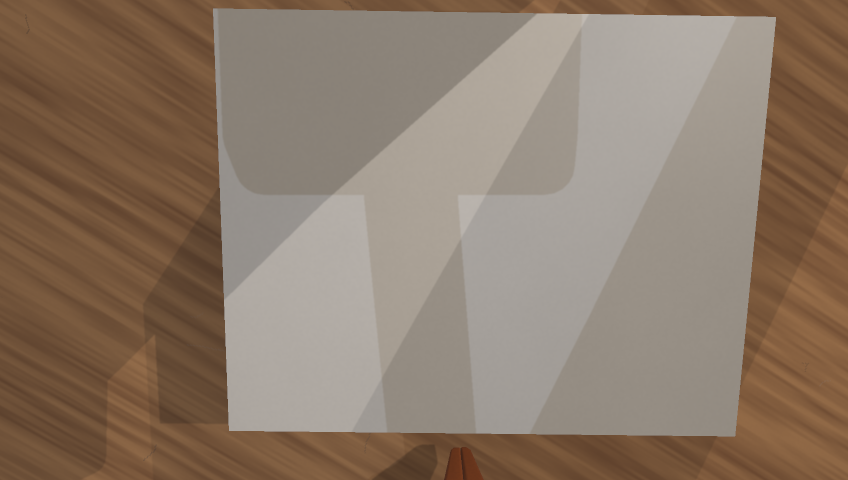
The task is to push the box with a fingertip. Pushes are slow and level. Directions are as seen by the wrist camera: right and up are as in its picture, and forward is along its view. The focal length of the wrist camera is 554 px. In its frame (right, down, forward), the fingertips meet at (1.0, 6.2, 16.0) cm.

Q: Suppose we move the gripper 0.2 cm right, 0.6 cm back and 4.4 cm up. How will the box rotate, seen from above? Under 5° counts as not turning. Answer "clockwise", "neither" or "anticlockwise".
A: neither
